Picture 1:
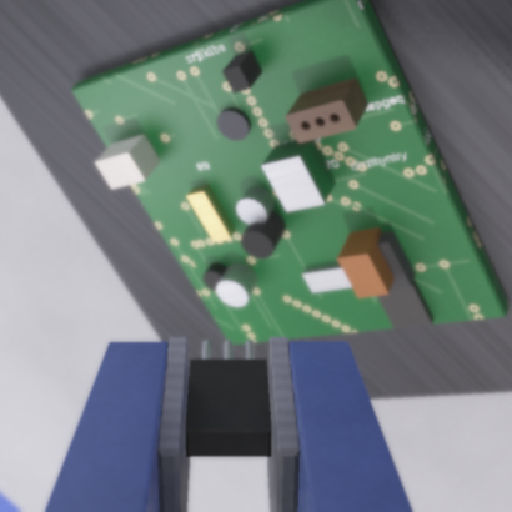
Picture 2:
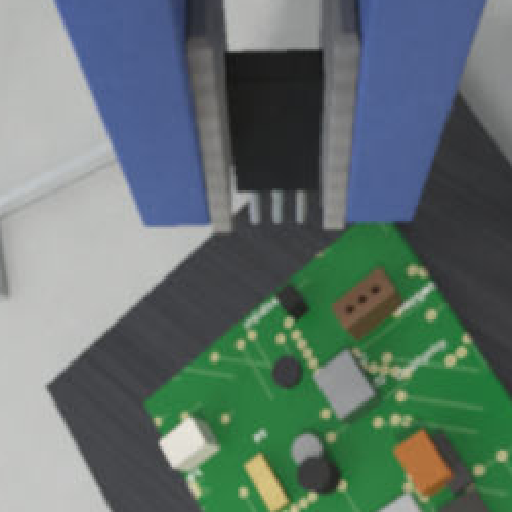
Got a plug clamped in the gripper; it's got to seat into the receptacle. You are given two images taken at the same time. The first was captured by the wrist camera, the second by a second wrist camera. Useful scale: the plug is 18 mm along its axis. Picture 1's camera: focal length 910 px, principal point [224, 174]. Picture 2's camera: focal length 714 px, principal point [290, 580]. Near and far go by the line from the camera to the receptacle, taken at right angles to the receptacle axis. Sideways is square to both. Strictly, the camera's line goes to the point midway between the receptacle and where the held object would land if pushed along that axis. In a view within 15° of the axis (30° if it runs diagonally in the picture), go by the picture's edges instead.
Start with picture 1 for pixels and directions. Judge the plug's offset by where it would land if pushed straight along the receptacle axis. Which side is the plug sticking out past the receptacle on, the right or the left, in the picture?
right
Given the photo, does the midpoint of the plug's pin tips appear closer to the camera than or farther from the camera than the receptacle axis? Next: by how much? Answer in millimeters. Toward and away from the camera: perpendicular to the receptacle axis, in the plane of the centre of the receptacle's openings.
4.2 mm farther
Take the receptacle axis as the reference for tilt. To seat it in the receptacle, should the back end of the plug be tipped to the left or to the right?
left
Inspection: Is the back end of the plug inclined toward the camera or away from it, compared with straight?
The back end is inclined 23° toward the camera.
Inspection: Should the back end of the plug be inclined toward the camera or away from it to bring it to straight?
The back end should be inclined 23° away from the camera.
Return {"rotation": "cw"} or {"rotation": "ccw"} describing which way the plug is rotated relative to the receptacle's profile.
{"rotation": "cw"}
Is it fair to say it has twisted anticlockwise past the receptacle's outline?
No
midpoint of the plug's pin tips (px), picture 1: [228, 343]
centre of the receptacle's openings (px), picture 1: [319, 122]
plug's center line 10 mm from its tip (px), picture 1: [228, 394]
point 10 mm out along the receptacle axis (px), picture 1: [297, 159]
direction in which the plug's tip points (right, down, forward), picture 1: [0.00, -0.38, 0.92]
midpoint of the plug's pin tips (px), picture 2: [278, 219]
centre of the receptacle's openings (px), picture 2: [362, 298]
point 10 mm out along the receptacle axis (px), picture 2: [343, 276]
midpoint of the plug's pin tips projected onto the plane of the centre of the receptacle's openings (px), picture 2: [378, 329]
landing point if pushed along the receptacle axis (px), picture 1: [334, 156]
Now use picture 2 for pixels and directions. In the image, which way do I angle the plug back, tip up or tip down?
Tip up
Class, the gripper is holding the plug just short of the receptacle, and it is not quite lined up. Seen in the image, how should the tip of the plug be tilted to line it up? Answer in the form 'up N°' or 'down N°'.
up 16°
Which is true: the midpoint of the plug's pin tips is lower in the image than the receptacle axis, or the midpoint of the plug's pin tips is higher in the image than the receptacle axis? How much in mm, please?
5.4 mm lower
